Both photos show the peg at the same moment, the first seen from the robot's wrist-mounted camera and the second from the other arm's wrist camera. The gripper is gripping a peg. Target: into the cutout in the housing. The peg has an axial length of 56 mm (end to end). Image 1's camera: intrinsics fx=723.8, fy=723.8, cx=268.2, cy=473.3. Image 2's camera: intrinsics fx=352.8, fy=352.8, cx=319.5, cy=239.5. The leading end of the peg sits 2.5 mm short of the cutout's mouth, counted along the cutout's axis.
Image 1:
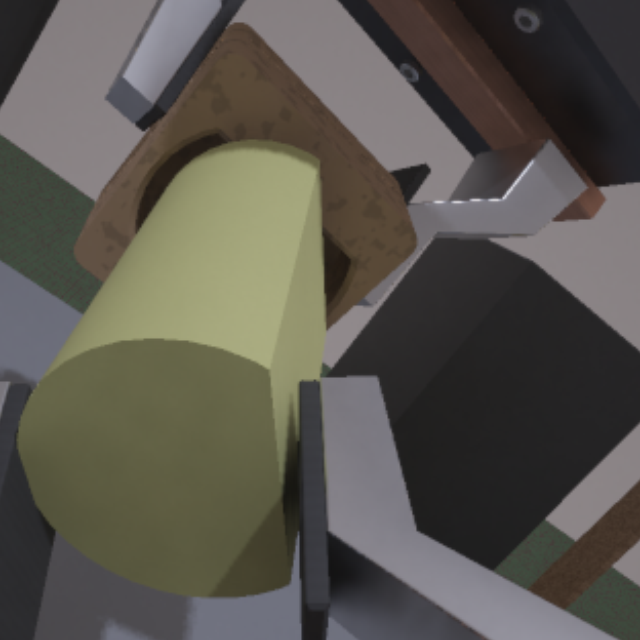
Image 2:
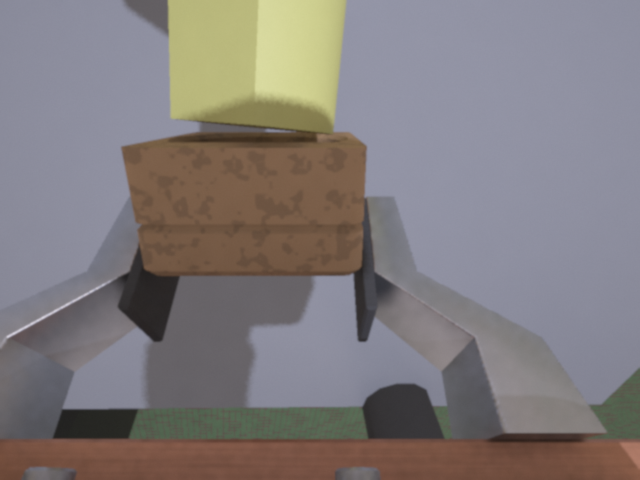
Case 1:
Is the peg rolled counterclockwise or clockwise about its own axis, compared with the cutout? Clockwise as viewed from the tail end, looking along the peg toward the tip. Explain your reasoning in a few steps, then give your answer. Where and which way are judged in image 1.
Across its tip, its midline runs from x=177, y=257 to x=347, y=253
Matched to the cutout, that would run from x=207, y=308 to x=322, y=194
So it's rolled about 42° clockwise
So: clockwise
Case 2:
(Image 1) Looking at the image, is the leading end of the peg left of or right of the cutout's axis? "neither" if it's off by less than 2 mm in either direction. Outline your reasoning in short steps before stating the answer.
Tip at x=260, y=255, cutout at x=244, y=248
Gap along the axis ≈ 2.5 mm
Pushed straight in, it lands at x=261, y=248
Its miss has a component of 16.5 px right
Scale that way ≈ 6.09 px/mm
Offset = 16.5 / 6.09 = 2.7 mm
So: right
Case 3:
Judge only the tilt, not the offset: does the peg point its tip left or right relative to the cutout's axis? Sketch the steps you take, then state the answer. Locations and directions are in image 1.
Tip at x=260, y=255
50 mm back along its center line: x=197, y=450
If it were straight, that would be at x=252, y=454
The difference has a component of 55.8 px left
At about 9.1 px/mm, that's 55.8 / 9.1 = 6.1 mm
Its tail end leans asin(6.1 / 50) = 7° that way, so its tip points right
So: right
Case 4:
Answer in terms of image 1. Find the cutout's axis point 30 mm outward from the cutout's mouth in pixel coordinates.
x=236, y=345
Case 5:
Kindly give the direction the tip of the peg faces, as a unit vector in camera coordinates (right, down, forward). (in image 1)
[0.13, -0.65, 0.75]
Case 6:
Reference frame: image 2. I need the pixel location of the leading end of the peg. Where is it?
x=249, y=126
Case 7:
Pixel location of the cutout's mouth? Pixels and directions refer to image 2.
x=261, y=137
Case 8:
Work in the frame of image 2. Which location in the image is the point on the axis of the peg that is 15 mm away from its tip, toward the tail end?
x=252, y=47
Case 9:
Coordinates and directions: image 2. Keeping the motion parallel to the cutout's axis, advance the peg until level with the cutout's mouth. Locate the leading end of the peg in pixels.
x=250, y=138
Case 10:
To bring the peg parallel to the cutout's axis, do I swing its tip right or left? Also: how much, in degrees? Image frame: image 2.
right, 6 degrees
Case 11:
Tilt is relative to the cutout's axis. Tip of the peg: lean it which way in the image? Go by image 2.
Right
